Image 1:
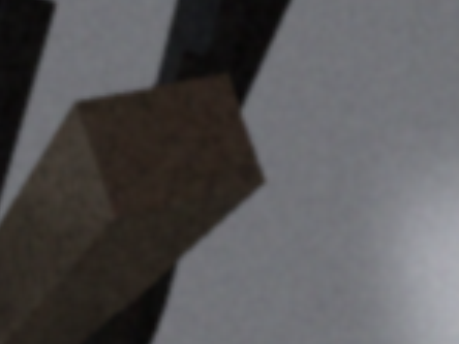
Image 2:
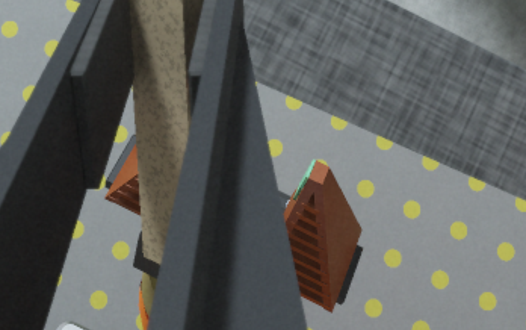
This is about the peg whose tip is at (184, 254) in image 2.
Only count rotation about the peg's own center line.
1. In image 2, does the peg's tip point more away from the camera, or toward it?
away
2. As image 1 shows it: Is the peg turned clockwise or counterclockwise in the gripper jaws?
counterclockwise
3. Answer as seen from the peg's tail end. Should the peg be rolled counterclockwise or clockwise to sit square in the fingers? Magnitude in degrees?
31° counterclockwise
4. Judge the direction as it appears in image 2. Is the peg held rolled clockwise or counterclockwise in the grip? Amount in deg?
31° clockwise
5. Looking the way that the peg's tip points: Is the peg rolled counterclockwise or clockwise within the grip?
clockwise
